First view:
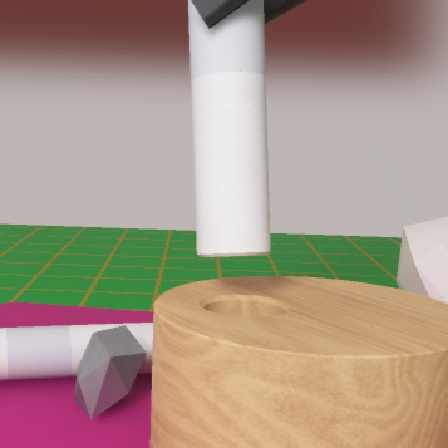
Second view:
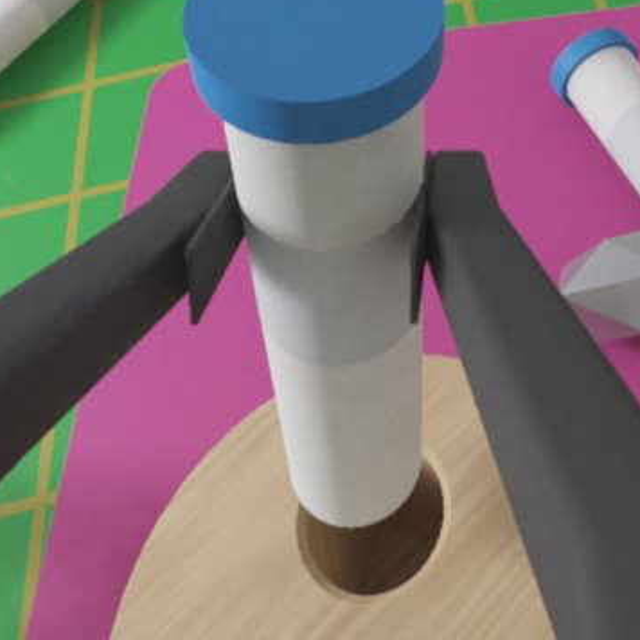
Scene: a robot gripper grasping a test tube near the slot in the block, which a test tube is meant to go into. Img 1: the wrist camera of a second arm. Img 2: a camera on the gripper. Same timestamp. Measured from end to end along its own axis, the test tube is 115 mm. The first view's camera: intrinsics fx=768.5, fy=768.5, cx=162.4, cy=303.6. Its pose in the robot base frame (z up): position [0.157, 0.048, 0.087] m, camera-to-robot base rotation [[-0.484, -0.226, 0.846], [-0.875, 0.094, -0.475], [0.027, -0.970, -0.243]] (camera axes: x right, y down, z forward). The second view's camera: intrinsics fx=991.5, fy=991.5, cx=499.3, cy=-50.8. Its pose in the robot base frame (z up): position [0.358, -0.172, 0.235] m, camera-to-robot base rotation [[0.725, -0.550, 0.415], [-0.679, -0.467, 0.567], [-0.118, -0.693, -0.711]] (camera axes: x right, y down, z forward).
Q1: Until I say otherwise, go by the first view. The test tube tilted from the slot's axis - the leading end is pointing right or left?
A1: right

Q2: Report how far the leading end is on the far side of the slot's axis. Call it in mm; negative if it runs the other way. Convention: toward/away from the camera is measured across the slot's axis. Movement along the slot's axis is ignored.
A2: 0

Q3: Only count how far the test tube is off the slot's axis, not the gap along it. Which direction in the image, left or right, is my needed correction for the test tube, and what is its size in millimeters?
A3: Right, 5 mm

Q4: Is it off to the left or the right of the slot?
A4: left

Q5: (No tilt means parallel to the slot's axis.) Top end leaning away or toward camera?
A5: away

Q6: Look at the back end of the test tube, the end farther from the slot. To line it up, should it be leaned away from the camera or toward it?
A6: Toward it

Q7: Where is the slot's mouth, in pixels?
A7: (244, 305)

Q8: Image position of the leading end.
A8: (233, 256)

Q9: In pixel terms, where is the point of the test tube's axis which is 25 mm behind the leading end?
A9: (231, 179)

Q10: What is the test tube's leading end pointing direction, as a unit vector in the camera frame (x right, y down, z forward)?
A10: [0.04, 1.00, 0.05]

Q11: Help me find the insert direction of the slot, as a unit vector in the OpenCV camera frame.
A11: [-0.03, 0.97, 0.24]

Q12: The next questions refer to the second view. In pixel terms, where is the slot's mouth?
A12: (373, 511)

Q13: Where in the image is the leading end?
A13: (356, 459)

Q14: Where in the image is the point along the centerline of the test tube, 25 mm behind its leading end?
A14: (350, 393)

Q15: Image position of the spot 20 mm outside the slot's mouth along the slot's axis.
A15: (350, 479)

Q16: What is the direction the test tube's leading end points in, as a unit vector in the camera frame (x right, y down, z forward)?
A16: [-0.05, 0.77, 0.64]

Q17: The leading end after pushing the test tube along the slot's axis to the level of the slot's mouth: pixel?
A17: (374, 485)

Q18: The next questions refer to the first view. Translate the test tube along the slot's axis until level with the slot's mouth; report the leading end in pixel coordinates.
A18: (231, 304)
